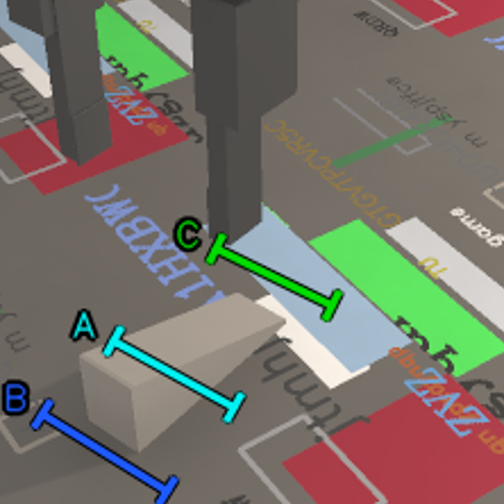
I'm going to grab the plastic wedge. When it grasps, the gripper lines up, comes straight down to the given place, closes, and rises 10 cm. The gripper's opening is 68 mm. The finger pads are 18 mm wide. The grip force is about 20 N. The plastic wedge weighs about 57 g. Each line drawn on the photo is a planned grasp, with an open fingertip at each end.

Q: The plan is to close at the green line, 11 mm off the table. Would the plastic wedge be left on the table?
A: Yes
